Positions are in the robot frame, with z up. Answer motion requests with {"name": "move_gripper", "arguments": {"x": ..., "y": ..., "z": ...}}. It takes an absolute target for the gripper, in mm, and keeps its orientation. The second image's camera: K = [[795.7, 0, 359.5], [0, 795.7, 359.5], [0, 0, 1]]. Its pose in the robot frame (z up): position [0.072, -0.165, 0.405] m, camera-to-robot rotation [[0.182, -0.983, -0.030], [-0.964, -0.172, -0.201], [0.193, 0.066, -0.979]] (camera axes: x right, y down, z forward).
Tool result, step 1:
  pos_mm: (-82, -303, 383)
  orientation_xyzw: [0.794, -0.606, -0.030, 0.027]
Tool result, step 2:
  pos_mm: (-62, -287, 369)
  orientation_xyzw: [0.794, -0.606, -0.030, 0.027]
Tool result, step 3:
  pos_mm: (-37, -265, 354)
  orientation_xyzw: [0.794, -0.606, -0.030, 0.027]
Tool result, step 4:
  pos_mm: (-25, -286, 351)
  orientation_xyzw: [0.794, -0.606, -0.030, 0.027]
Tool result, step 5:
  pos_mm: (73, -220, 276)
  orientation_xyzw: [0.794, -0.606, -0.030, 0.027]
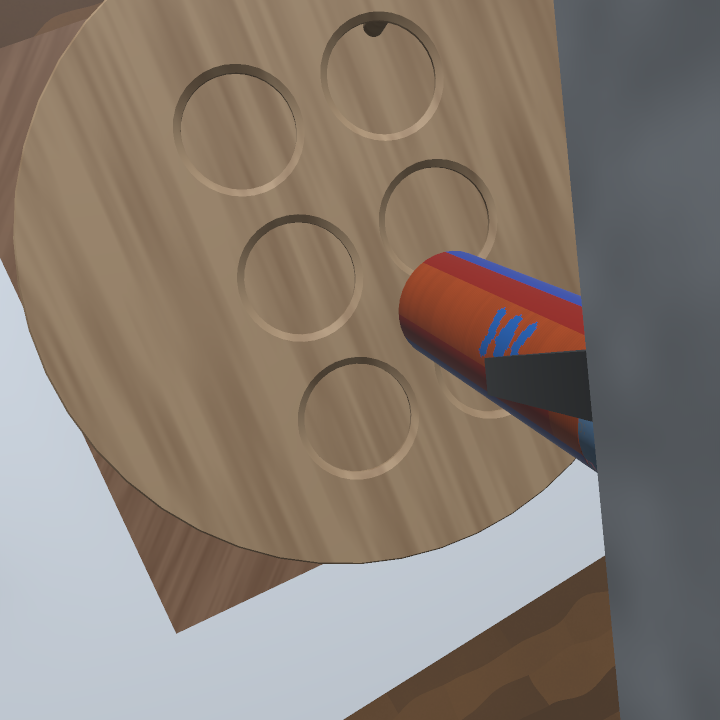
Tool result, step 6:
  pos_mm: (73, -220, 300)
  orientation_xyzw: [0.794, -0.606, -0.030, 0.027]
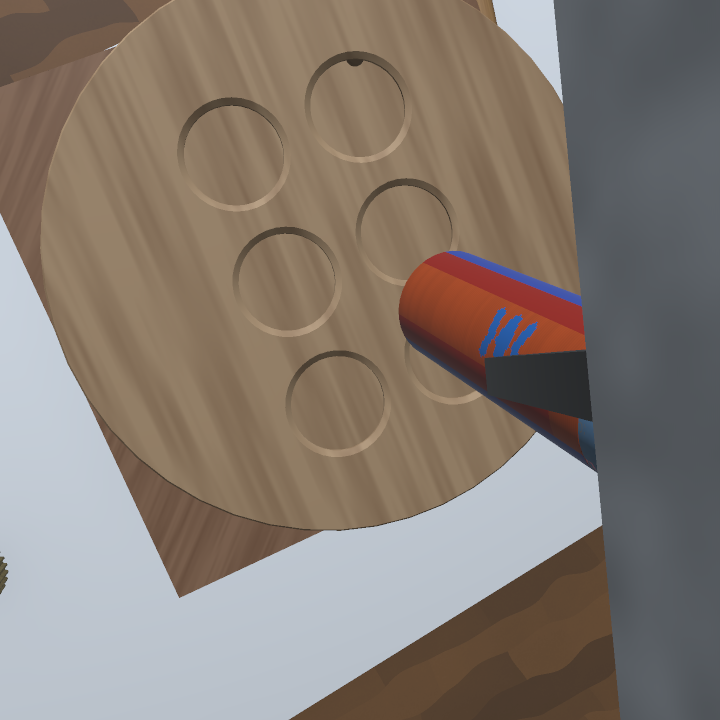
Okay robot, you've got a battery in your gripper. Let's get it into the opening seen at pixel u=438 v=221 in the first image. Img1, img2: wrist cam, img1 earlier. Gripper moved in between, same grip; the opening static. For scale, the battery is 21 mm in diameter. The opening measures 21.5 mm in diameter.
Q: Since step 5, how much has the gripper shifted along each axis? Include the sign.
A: (0, 0, 24)
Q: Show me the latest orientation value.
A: [0.794, -0.606, -0.030, 0.027]
